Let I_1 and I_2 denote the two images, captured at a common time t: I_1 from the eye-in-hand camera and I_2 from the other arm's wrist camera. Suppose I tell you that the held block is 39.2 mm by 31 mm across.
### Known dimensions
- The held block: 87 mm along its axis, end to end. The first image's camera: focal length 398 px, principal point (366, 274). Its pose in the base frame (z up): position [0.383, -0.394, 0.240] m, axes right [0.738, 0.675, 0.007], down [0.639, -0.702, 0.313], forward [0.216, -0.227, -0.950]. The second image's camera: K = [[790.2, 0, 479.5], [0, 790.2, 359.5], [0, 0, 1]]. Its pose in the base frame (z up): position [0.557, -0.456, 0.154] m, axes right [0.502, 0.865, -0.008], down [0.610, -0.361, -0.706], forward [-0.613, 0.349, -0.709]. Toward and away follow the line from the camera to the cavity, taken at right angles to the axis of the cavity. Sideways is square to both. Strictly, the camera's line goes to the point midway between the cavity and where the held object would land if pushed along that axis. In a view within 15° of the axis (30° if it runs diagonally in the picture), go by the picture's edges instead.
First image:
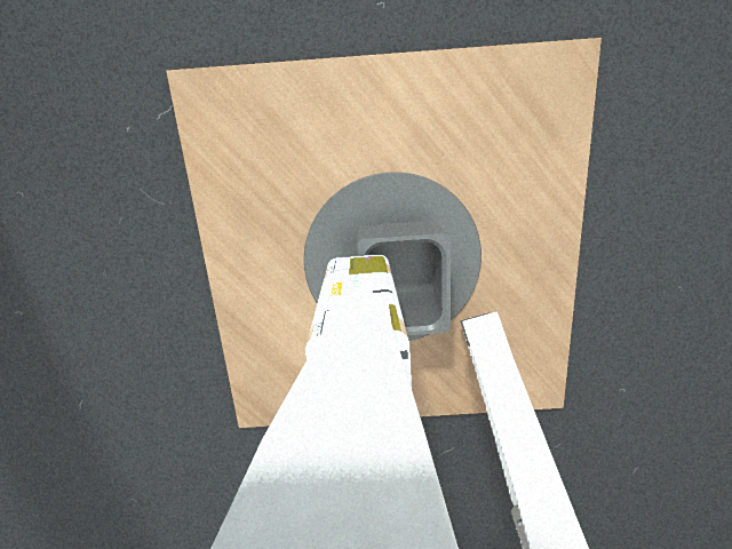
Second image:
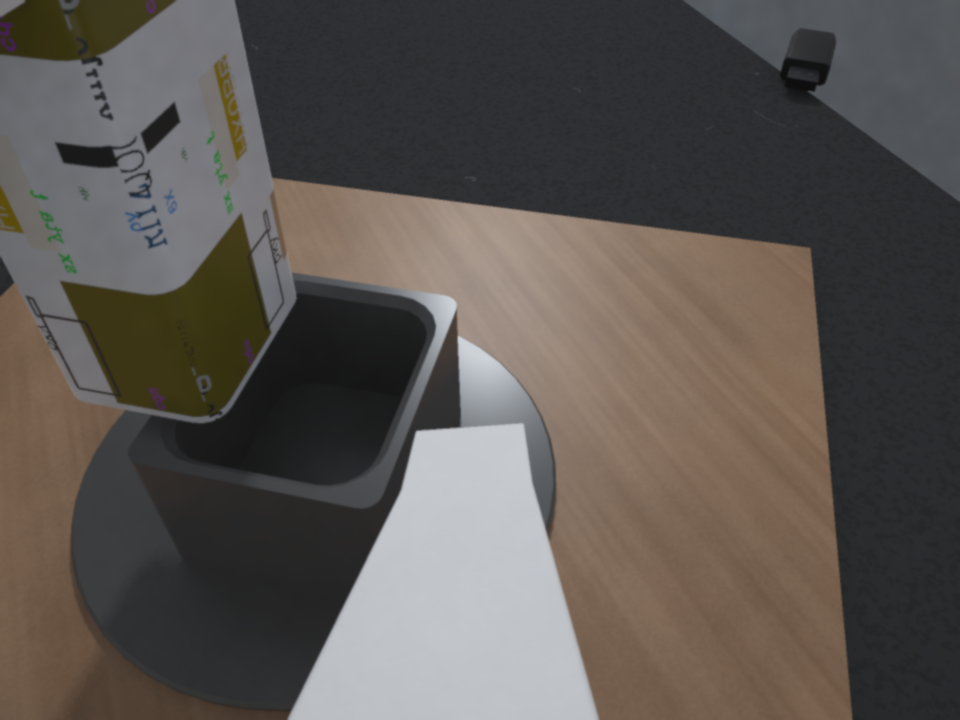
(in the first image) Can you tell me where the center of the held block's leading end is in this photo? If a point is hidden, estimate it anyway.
(360, 292)

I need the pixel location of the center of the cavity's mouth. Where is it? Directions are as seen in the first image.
(405, 287)

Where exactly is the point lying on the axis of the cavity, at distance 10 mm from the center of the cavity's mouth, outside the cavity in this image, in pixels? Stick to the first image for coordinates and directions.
(407, 294)

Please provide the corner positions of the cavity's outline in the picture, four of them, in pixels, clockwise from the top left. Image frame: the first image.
(365, 246), (442, 241), (443, 326), (371, 330)

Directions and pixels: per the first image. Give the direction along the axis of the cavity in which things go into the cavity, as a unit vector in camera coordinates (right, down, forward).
[-0.01, -0.31, 0.95]

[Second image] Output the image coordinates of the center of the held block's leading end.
(191, 339)

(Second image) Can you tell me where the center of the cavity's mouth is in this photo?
(306, 371)

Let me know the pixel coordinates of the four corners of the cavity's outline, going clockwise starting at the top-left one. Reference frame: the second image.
(264, 281), (436, 307), (360, 487), (153, 446)

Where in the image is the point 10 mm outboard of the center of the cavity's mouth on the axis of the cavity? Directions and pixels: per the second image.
(297, 333)

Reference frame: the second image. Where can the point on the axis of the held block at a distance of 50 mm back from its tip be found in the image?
(107, 98)

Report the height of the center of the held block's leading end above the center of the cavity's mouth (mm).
3.3 mm

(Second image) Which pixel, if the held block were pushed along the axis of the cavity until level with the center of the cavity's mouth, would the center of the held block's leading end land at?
(195, 351)

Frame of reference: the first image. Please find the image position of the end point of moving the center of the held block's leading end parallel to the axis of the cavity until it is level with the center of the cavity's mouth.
(360, 290)

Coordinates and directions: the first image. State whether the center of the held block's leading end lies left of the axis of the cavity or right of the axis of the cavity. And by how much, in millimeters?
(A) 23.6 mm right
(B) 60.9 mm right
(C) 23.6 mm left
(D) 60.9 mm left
C

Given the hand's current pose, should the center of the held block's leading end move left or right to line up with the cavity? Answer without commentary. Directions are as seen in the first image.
right

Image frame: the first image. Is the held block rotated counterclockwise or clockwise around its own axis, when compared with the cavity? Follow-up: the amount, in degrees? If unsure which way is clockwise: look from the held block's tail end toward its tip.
counterclockwise, 0.6°

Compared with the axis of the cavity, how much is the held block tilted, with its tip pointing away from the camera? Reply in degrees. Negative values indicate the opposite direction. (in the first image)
0.5
